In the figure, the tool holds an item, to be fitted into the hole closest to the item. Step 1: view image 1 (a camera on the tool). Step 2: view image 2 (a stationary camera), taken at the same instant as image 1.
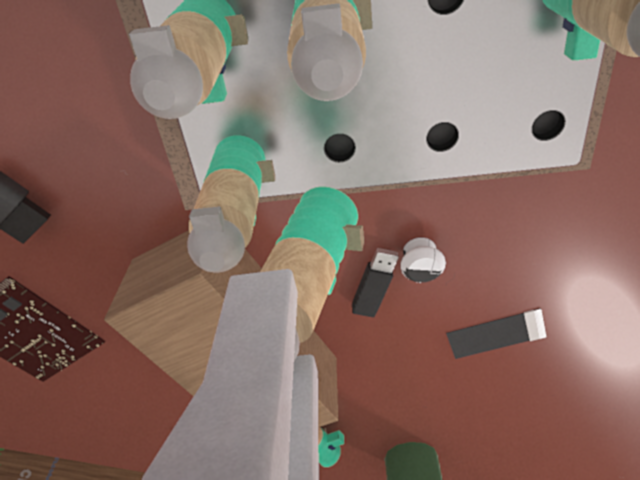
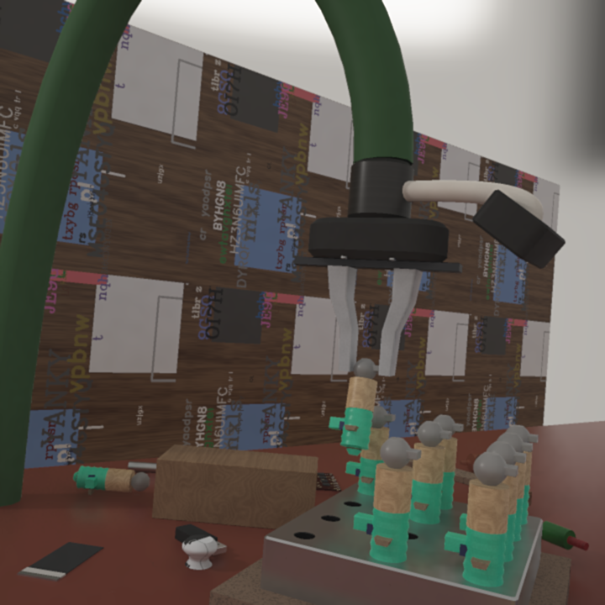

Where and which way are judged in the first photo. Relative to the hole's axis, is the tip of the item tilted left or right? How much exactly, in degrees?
17 degrees right
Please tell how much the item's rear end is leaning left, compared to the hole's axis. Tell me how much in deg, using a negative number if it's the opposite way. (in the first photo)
17
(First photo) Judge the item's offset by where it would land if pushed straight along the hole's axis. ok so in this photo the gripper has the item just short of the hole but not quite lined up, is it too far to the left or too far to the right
too far to the left
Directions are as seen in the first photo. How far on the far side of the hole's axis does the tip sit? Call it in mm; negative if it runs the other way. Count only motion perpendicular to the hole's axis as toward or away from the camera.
3.6
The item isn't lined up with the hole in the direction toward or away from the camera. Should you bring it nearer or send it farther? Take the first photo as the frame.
Nearer
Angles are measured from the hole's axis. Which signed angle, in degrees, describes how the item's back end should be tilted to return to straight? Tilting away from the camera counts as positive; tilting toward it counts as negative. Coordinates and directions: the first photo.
-3°
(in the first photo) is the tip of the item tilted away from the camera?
no
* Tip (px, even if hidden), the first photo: [332, 202]
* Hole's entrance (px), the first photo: [339, 148]
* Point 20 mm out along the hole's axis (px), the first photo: [341, 174]
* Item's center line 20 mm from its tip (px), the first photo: [314, 241]
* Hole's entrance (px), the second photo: [352, 504]
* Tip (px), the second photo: [353, 454]
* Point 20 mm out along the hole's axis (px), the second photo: [354, 473]
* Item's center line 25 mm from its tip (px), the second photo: [358, 418]
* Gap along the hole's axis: 31.6 mm
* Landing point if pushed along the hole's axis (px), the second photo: [349, 501]
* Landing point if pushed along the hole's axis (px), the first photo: [331, 157]
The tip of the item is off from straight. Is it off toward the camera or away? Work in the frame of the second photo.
toward
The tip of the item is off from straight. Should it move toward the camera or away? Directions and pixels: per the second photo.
away
